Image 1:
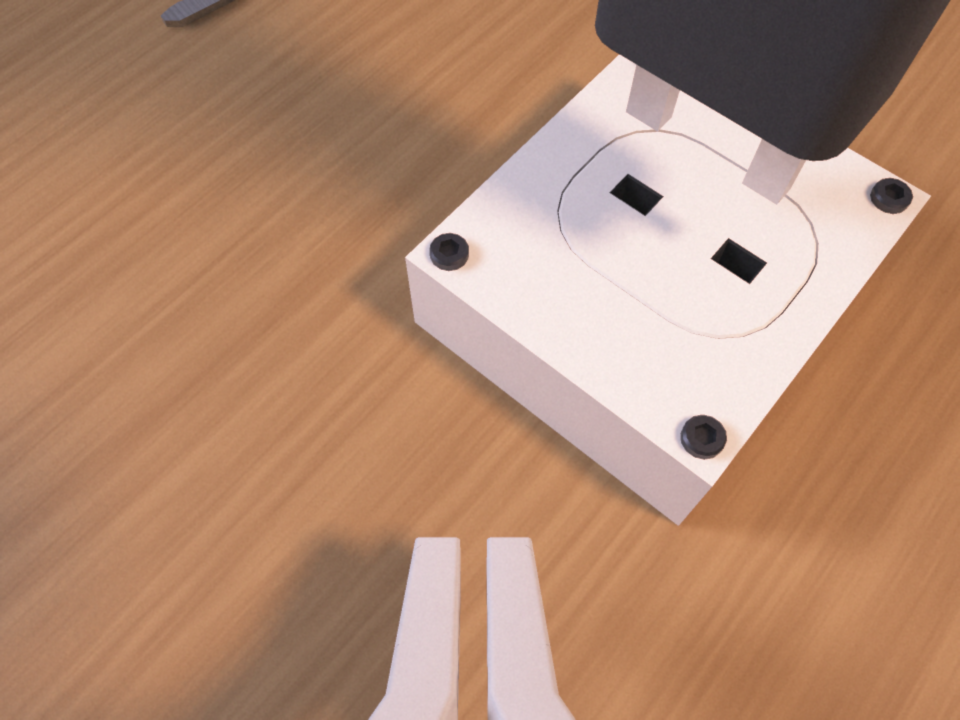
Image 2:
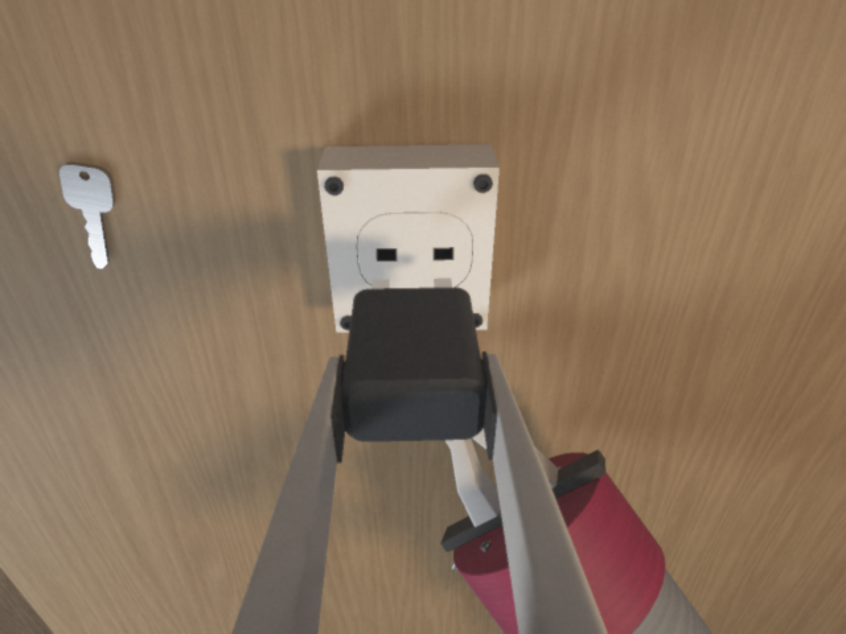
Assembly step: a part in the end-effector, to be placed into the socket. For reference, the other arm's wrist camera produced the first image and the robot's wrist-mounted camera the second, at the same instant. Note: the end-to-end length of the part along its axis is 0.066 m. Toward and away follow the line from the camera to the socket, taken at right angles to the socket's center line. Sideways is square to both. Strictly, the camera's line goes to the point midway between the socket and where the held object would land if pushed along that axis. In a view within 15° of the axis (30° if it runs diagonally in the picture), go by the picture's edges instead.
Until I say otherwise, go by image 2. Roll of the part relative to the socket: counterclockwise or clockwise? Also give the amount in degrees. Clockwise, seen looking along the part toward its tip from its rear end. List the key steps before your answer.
Across its tip, its midline runs from x=372, y=283 to x=451, y=282
Matched to the socket, that would run from x=372, y=283 to x=451, y=282
So it's rolled about 0°
Answer: 0°
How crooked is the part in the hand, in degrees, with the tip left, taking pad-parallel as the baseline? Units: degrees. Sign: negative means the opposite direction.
0
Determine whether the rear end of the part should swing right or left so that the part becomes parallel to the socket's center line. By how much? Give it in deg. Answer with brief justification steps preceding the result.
Tip at x=411, y=282
50 mm back along its center line: x=413, y=377
If it were straight, that would be at x=413, y=377
The difference has a component of 0.0 px left
At about 3.47 px/mm, that's 0.0 / 3.47 = 0.0 mm
Its rear end leans asin(0.0 / 50) = 0° that way
Answer: 0°
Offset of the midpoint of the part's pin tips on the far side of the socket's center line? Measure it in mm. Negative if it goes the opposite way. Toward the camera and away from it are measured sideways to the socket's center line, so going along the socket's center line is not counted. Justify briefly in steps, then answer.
Image 2: tip at x=411, y=282, socket at x=415, y=254
Image 1: tip at x=705, y=151, socket at x=686, y=226
Let g be the gap along the axis, d the offset away from image 2's camera, and s the offset to the right in image 2
s ≈ -1.5 mm
In image 2 it looks 10.1 mm out along the axis: 0.5 g + 0.86 d + 0.01 s = 10.1
In image 1 it looks 11.9 mm out along the axis: 0.61 g - 0.76 d - 0.23 s = 11.9
Solving: g = 19.5 mm, d = 0.4 mm
Answer: 0.4
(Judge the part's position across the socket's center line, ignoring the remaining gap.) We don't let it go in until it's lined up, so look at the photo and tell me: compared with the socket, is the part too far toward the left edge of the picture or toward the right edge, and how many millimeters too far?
Toward the left edge, 1.5 mm
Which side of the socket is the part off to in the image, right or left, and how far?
Left, 1.5 mm
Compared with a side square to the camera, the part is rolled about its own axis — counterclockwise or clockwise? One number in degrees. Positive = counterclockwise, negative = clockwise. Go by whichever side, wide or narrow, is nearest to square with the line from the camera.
0
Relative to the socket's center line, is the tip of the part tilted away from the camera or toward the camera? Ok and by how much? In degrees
0°
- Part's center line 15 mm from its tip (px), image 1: x=731, y=81
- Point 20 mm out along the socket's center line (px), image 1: x=715, y=152
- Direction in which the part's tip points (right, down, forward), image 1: [0.00, 0.44, 0.90]
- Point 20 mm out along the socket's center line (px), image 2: x=415, y=282
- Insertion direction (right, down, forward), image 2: [-0.02, -0.58, 0.81]
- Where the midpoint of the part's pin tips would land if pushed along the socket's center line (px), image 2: x=411, y=255
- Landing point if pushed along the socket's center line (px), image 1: x=678, y=223
